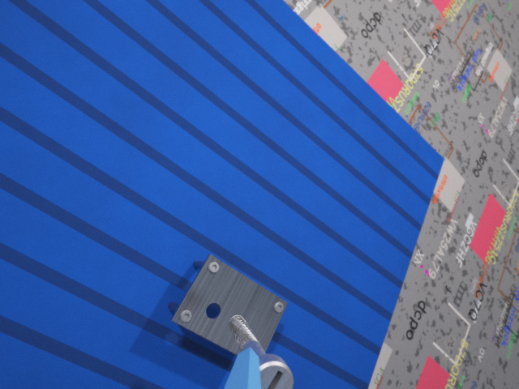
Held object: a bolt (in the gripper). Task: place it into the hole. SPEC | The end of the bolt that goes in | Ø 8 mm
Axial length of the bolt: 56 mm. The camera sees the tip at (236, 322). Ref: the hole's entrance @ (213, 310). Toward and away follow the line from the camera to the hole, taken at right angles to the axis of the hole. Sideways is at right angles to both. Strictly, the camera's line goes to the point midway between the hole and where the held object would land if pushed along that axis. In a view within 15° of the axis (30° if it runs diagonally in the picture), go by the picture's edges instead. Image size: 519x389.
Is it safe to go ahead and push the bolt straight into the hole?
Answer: Not yet. Tilt the bolt's back end 12° toward the top of the picture and 5° further from the camera, pivoting on its tip. Then slide it straight in.
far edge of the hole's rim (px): (219, 314)
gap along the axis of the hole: 35 mm
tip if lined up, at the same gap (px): (237, 323)
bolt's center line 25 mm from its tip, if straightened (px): (260, 335)
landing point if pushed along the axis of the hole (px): (213, 310)
